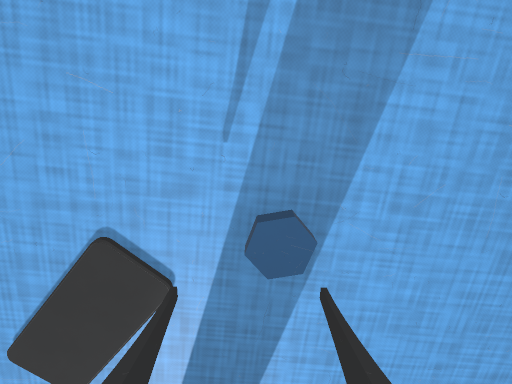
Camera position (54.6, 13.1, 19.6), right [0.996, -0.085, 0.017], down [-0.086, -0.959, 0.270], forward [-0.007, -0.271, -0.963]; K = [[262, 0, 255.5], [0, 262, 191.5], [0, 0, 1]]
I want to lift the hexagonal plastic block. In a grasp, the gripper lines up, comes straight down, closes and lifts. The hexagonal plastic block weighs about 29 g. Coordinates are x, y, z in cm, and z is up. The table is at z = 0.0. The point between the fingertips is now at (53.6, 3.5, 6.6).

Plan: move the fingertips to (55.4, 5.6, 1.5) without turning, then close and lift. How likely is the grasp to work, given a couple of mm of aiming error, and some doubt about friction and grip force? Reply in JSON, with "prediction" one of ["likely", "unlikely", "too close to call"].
{"prediction": "unlikely"}

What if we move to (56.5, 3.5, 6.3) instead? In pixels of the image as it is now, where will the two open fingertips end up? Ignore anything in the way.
(228, 284) and (368, 285)

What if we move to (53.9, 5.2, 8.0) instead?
(170, 279) and (332, 280)

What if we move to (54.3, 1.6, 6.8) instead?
(194, 321) and (333, 321)

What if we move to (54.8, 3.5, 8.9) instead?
(189, 319) and (356, 320)

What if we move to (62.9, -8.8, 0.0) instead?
(317, 350) and (403, 351)

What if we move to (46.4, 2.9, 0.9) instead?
(108, 260) and (212, 261)

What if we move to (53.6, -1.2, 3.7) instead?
(199, 321) and (311, 322)

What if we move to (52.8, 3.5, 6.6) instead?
(165, 292) and (307, 293)
